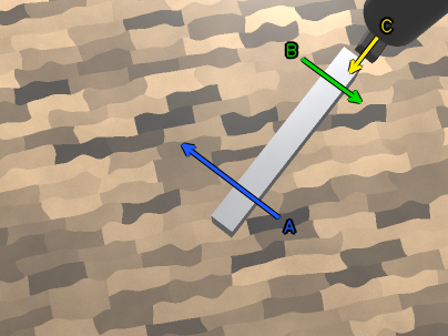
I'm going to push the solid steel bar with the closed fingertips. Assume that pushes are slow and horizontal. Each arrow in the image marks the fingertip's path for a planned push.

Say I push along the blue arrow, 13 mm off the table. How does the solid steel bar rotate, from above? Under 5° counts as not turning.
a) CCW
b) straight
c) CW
c
